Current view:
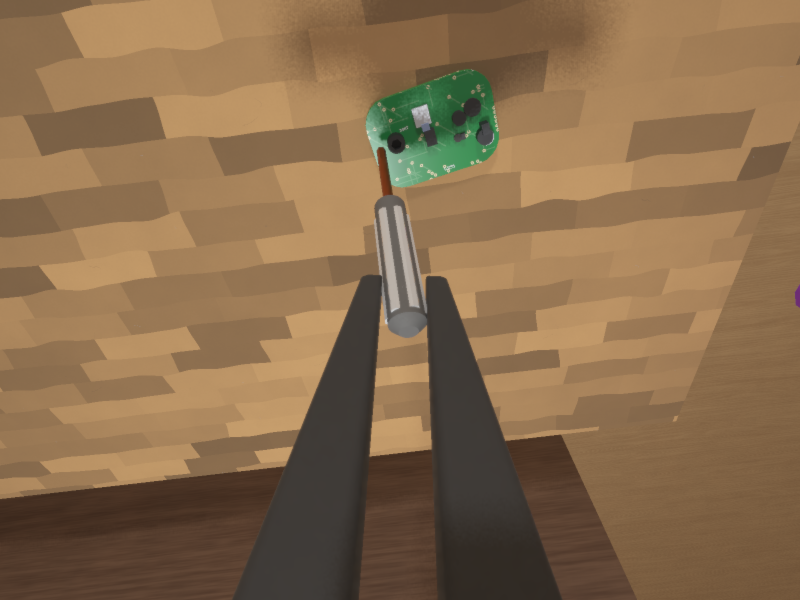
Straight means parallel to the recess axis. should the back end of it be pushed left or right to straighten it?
left
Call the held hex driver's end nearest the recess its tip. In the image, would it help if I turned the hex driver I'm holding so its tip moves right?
Yes
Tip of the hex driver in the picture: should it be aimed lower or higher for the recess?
lower
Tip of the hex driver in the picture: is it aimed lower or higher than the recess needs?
higher
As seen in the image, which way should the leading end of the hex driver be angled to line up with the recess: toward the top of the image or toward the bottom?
bottom
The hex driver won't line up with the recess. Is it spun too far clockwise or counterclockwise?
It's spun 18° too far clockwise.
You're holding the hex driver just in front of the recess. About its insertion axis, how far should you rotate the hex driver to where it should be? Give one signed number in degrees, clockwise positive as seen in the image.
-18°
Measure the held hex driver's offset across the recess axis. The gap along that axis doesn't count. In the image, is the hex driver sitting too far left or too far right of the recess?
Left
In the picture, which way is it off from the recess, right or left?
left
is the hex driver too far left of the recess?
yes
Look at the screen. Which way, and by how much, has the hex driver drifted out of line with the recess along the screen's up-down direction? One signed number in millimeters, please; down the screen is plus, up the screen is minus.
+1.2 mm
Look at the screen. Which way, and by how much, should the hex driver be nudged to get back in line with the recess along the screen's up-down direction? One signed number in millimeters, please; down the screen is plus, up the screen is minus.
-1.2 mm
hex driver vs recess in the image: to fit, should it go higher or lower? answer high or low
high
